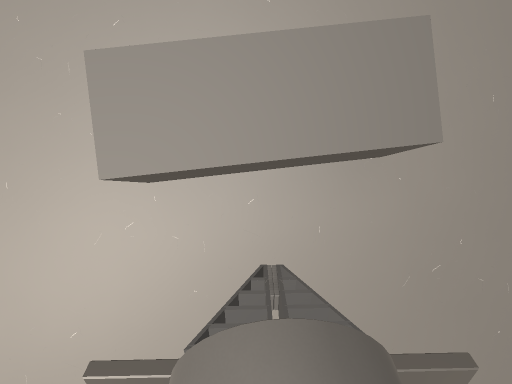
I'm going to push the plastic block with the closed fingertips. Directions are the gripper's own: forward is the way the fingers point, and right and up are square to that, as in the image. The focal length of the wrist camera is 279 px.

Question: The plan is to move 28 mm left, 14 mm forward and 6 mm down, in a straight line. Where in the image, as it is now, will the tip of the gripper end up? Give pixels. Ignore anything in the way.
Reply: (220, 261)

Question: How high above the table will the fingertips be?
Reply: 33 mm

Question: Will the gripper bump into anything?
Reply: No

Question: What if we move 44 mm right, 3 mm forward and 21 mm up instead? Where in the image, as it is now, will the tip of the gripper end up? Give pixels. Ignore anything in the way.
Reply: (362, 234)

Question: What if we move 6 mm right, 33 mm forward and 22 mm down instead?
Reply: (276, 258)

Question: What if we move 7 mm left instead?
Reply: (257, 272)

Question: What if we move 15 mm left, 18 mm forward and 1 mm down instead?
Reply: (243, 249)

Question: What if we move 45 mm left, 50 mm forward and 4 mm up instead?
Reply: (199, 212)

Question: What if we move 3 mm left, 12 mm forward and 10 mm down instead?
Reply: (264, 268)
